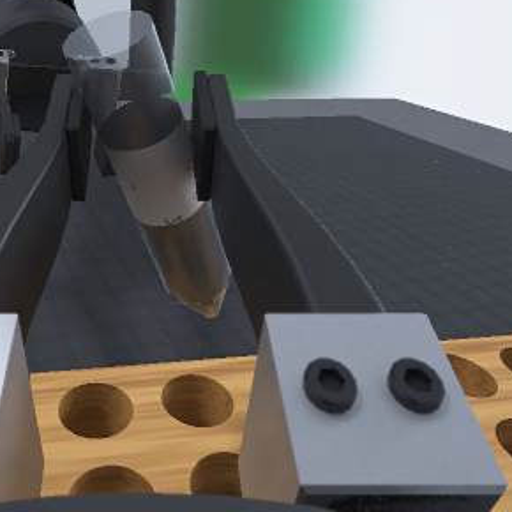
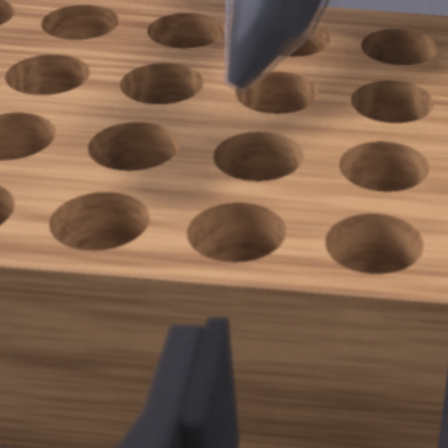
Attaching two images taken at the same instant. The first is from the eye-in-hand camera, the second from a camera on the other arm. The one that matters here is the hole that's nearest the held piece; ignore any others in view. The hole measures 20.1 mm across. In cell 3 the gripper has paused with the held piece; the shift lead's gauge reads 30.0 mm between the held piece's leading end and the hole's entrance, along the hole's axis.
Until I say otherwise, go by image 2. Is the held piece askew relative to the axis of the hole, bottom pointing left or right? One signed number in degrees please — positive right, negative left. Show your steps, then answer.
Bottom at (234, 87)
10 mm back along its center line: (257, 38)
If it were straight, that would be at (232, 37)
The difference has a component of 25.5 px right
At about 5.56 px/mm, that's 25.5 / 5.56 = 4.6 mm
Its top leans asin(4.6 / 10) = 27° that way, so its bottom points left
So: -27
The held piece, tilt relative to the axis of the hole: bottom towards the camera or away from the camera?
Towards
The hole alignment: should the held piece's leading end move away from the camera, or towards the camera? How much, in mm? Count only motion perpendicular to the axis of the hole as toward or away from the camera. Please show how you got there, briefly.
Image 2: bottom at (234, 87), hole at (236, 231)
Image 1: bottom at (211, 310), hole at (197, 399)
Let g be the gap along the axis, d the offset away from image 2's camera, and s the offset to the right in image 2
s ≈ 1.2 mm
In image 2 it looks 26.7 mm out along the axis: 0.8 g + 0.6 d = 26.7
In image 1 it looks 20.6 mm out along the axis: 0.78 g - 0.53 d - 0.34 s = 20.6
Solving: g = 30.0 mm, d = 4.5 mm
So: Towards, 4.5 mm
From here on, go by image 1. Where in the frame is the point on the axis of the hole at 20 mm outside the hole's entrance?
(203, 334)
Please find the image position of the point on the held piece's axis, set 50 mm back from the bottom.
(157, 168)
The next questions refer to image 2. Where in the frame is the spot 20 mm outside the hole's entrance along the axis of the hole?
(231, 146)
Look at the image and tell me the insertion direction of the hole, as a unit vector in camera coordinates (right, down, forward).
[-0.04, 0.73, 0.69]
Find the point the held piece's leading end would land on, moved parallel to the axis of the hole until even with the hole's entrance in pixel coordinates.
(241, 218)
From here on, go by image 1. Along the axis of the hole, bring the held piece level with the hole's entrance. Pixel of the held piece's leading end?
(201, 411)
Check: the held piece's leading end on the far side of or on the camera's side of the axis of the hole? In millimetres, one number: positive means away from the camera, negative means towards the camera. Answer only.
-4.4
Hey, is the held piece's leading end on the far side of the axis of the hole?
No
